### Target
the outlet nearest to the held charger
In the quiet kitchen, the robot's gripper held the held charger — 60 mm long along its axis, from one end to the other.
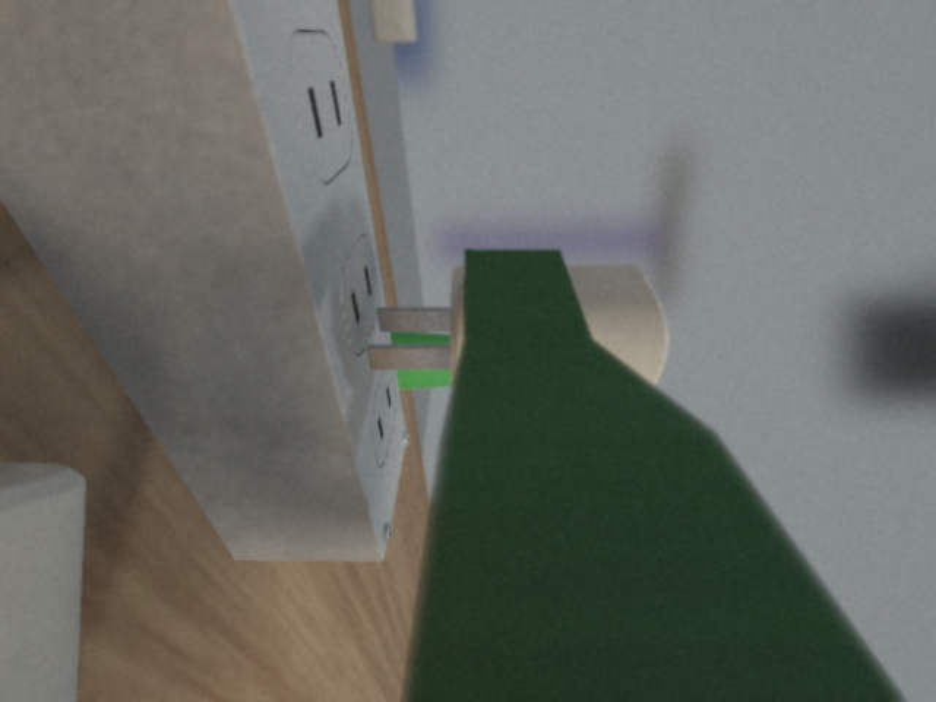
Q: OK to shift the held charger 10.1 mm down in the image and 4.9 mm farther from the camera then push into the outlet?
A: No. That move goes the wrong way. Swing the held charger's rear end 2 degrees closer to the camera, pivoting on its tip. Twist it 7 degrees clockwise, as seen from its rear end. Shift the held charger 10.1 mm up in the image and 4.9 mm farther from the camera. Then push it straight in.
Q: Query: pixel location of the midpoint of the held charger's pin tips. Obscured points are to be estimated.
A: [374, 337]
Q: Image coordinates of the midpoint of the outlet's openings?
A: [362, 293]
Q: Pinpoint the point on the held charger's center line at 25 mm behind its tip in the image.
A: [485, 337]
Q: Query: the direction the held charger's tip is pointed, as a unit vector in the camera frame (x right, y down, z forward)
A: [-1.00, 0.00, -0.01]
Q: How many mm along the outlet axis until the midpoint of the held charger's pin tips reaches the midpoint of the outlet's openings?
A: 3.8 mm
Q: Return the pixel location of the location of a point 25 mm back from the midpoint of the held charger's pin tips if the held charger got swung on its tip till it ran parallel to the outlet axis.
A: [485, 336]
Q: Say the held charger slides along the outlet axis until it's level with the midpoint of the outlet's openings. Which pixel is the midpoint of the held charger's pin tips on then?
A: [357, 337]
